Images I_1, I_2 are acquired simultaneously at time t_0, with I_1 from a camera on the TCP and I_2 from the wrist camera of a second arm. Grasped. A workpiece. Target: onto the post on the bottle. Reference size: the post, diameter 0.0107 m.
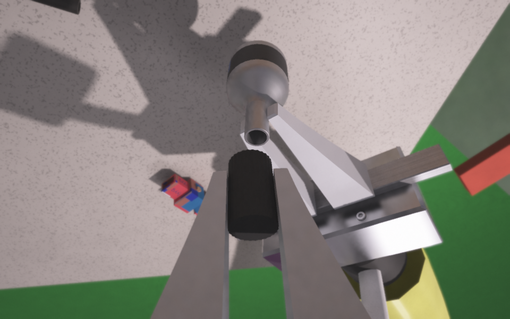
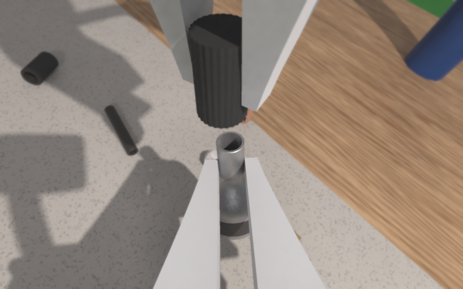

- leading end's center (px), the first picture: [250, 164]
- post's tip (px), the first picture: [256, 137]
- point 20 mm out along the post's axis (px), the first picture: [256, 174]
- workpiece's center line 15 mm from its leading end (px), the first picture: [251, 195]
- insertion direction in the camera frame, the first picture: [0.02, -0.74, 0.67]
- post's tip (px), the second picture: [230, 141]
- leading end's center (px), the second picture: [222, 109]
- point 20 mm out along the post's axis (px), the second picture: [228, 100]
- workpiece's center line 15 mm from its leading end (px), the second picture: [222, 72]
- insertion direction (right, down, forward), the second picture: [0.03, 0.65, 0.76]
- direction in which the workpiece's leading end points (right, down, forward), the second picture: [-0.03, 0.62, 0.78]
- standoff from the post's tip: 0.0149 m
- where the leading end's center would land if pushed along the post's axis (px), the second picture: [224, 139]
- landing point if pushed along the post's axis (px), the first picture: [251, 138]
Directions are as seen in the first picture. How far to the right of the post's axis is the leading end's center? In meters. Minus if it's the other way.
-0.0024
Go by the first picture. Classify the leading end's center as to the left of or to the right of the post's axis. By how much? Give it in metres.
left, 0.0024 m
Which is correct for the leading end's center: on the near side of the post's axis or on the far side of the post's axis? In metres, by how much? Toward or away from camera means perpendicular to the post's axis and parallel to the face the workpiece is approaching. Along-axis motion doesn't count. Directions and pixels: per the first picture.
far side, 0.0003 m
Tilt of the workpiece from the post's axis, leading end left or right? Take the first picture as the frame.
left
